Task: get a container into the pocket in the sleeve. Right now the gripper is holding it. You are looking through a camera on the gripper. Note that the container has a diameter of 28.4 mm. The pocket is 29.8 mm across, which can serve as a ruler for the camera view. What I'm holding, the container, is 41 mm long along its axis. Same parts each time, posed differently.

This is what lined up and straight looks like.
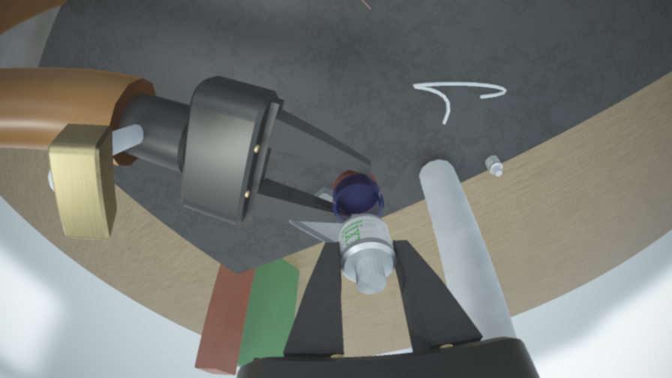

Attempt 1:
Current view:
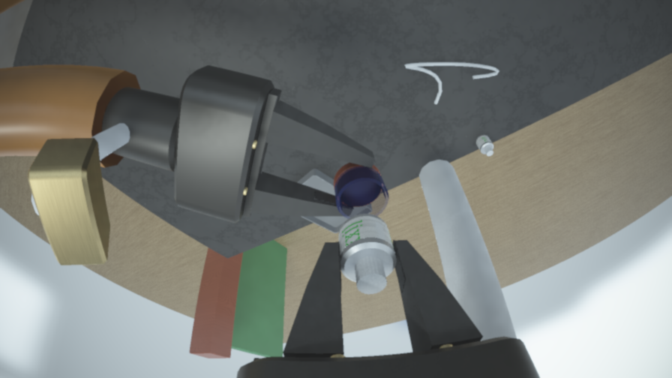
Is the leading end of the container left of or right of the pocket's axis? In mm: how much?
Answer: 4.6 mm left

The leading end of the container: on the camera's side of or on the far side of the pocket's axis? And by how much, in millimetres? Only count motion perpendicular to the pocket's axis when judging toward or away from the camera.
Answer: 3.1 mm to the far side
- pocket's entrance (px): [362, 200]
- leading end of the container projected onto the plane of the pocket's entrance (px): [356, 206]
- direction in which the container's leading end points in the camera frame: [-0.02, -0.47, 0.88]
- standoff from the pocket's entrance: 25.2 mm

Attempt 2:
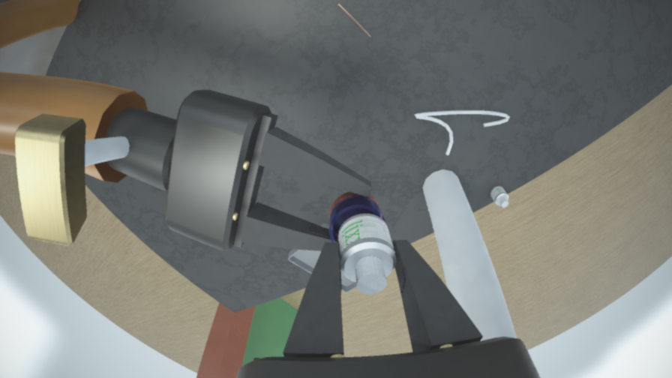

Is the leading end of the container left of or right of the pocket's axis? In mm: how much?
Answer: 2.7 mm right

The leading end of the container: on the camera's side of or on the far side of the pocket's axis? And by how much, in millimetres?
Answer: 0.6 mm to the camera's side
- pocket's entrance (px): [358, 231]
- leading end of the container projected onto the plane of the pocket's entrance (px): [362, 229]
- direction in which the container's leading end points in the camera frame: [-0.02, -0.47, 0.88]
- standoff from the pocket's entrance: 3.7 mm

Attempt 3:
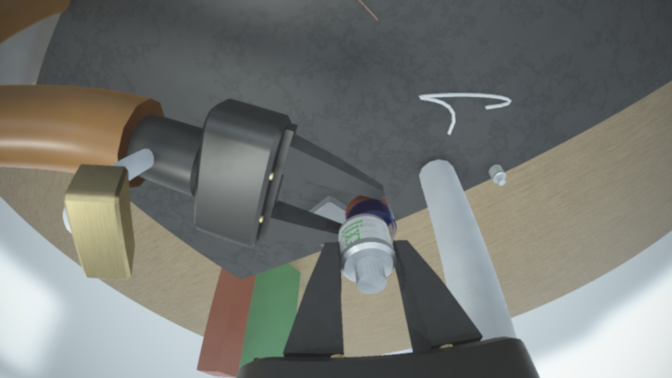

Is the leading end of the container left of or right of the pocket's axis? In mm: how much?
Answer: 5.4 mm left

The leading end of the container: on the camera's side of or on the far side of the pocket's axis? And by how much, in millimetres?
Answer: 17.8 mm to the camera's side
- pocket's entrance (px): [372, 231]
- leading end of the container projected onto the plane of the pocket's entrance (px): [359, 211]
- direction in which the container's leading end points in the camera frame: [-0.02, -0.47, 0.88]
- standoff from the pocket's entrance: 22.1 mm
